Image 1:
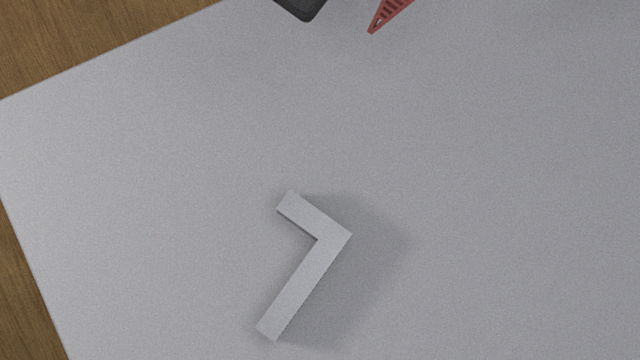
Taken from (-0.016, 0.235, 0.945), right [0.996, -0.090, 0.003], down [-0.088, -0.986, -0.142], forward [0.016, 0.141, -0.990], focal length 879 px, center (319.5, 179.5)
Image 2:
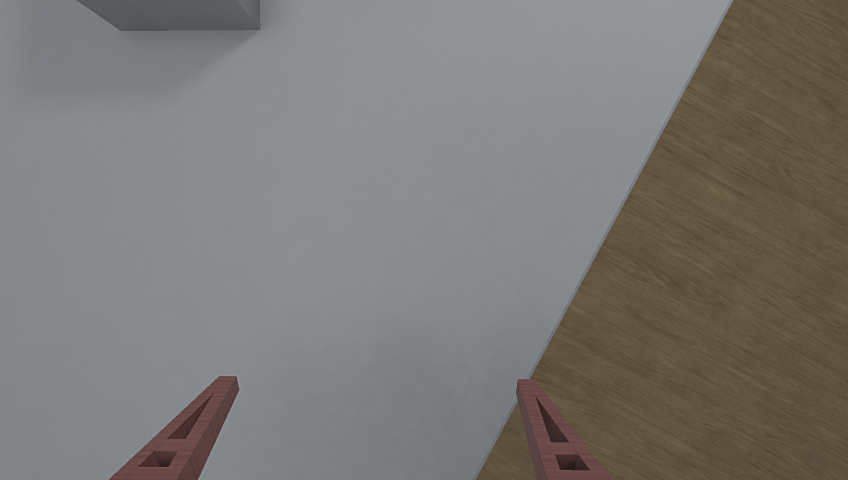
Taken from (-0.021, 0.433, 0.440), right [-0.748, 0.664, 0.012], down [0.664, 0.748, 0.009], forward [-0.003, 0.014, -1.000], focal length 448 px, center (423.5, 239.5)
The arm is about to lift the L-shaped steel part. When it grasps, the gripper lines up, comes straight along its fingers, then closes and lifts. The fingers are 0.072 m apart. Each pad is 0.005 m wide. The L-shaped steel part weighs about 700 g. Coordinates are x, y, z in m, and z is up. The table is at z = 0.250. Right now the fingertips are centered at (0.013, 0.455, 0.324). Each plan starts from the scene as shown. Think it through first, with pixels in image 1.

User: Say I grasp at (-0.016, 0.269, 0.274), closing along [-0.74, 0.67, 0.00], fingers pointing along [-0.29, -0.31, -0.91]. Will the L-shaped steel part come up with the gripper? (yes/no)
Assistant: Open fingertips: (275, 232) and (350, 289)
Their height above the table: 0.024 m
Way in: clear.
The fingers overlap it by 0.013 m from their tips.
Width at the pads: 0.018 m
Once gripped, the pads press on it head-on.
Weight: about 700 g
Center of mass: (304, 262)
The pads can hold that.
Answer: yes

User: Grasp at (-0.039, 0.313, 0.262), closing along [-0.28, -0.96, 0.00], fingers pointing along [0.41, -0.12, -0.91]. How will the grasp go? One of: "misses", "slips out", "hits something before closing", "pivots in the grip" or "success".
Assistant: Open fingertips: (269, 253) and (287, 163)
Their height above the table: 0.012 m
Way in: clear.
The fingers overlap it by 0.004 m from their tips.
They meet a corner or a slope.
That's too steep for friction to hold.
Answer: slips out

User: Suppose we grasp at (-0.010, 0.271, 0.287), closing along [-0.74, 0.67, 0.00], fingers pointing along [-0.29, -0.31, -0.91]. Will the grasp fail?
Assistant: Open fingertips: (281, 227) and (358, 285)
Their height above the table: 0.037 m
Way in: clear.
Between the pads: nothing. They close 0.001 m short of it.
Answer: Yes.

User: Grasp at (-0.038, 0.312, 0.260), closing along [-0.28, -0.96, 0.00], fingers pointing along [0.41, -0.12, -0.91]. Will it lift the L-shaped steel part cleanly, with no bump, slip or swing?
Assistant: Open fingertips: (270, 254) and (288, 164)
Their height above the table: 0.010 m
Way in: clear.
The fingers overlap it by 0.007 m from their tips.
They only catch its edge, so the first finger pushes it aside.
Answer: No.
